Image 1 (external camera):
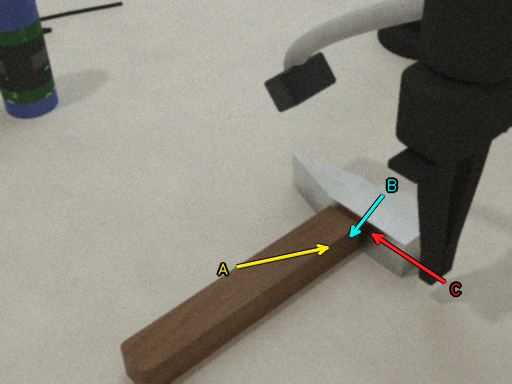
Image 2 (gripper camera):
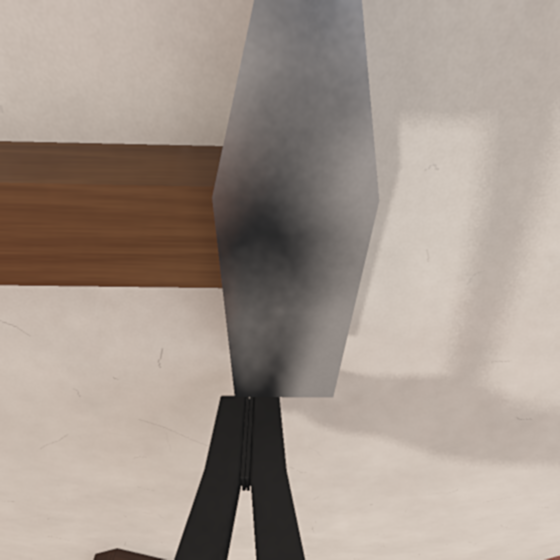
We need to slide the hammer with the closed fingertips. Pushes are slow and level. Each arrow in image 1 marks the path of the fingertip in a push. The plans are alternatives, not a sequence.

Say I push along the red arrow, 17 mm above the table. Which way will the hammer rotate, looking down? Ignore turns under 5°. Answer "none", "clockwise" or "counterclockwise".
none

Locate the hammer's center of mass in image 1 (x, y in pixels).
(354, 221)

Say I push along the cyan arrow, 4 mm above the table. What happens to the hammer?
It slides along with almost no turn.
